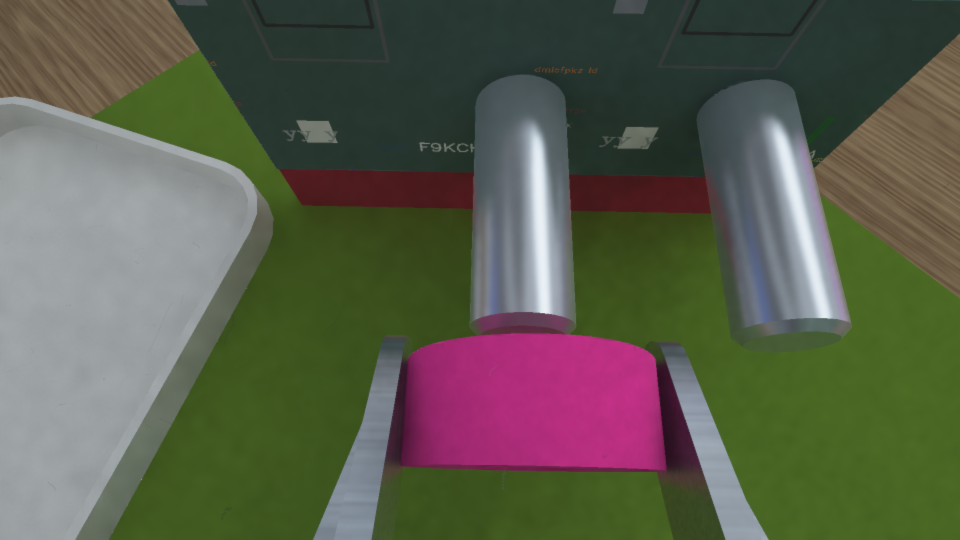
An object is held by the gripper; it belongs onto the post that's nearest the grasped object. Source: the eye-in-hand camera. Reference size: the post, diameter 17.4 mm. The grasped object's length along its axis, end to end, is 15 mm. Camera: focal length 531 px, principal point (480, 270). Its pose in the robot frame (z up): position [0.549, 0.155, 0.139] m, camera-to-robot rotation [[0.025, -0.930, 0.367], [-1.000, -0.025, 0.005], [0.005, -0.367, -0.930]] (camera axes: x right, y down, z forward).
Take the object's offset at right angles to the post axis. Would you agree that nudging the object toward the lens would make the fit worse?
Yes

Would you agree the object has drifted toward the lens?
Yes

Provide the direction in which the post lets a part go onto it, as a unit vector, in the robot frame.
[1.00, 0.01, 0.00]

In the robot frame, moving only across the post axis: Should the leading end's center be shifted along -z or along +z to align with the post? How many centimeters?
-z, 0.23 cm

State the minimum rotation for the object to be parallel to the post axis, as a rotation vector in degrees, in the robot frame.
[0, 0, 0]

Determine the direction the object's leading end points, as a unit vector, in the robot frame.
[1.00, 0.01, 0.00]

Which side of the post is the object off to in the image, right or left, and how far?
Right, 1.0 mm

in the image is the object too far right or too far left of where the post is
too far right
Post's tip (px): (522, 337)
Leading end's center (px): (529, 363)
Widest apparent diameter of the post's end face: 86 px
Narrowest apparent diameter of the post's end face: 22 px
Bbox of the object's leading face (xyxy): [408, 332, 654, 384]
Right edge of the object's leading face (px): (652, 364)
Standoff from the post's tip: 0.48 cm
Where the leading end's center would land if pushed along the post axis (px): (528, 333)
